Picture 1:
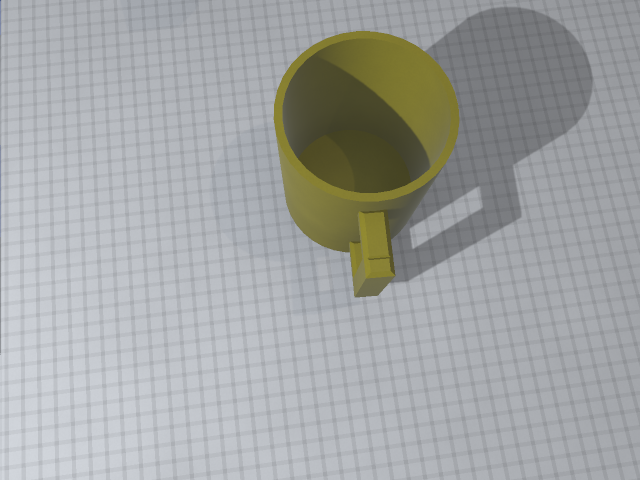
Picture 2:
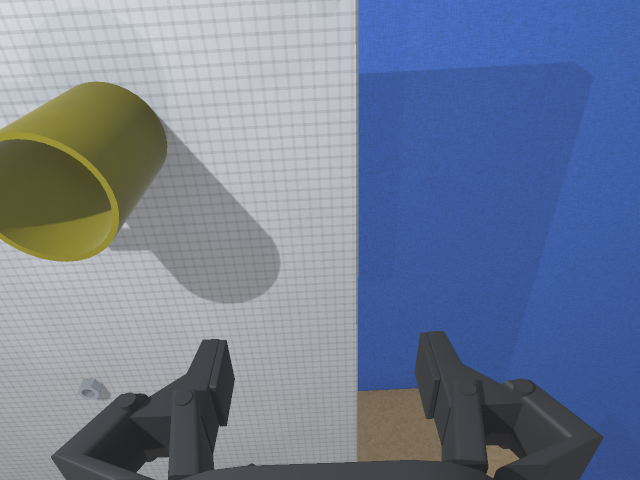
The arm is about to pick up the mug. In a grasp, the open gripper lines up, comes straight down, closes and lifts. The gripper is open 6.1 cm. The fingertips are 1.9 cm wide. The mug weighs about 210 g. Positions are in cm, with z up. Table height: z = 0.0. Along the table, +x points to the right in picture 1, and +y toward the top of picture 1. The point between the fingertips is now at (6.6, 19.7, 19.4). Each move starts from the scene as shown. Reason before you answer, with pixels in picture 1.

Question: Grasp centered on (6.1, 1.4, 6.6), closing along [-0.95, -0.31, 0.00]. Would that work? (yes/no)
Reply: Open fingertips: (261, 251) and (394, 209)
Their height above the table: 6.6 cm
Way in: a finger hits the mug at (404, 185).
Answer: no

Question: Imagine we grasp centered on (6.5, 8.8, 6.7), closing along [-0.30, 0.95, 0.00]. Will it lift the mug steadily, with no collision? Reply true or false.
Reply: Open fingertips: (317, 19) and (358, 132)
Their height above the table: 6.7 cm
Way in: clear.
The fingers overlap it by 2.6 cm from their tips.
Width at the pads: 0.4 cm
Once gripped, the pads press on it about 10° from head-on.
Weight: about 210 g
Center of mass: (357, 173), 4.1 cm horizontally from the middle of where it's gripped
The pads can hold that.
Answer: true
